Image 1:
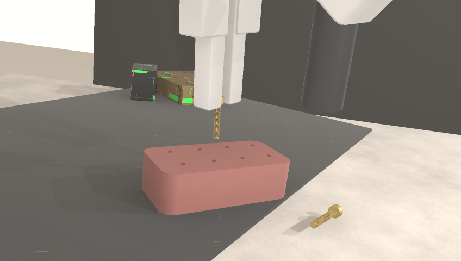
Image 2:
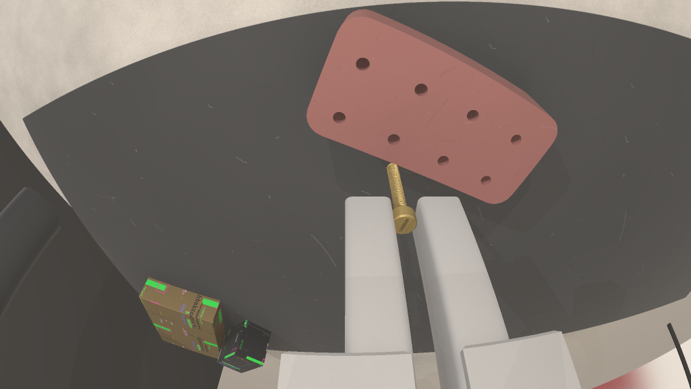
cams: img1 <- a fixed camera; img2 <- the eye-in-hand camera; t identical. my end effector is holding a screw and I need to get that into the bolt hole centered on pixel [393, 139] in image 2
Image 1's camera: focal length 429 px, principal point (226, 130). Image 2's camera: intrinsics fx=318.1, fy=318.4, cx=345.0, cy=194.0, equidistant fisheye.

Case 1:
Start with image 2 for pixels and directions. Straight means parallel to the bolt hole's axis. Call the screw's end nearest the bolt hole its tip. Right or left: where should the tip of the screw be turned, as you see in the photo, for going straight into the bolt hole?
right

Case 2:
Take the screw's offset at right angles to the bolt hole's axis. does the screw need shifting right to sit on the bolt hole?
yes

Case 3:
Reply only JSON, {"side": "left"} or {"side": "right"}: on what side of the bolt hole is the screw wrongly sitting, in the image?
{"side": "left"}

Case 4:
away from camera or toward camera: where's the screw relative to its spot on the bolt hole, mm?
away from camera, 9 mm

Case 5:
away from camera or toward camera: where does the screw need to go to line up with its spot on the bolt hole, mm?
toward camera, 9 mm

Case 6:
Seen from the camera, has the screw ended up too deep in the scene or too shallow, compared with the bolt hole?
Too deep
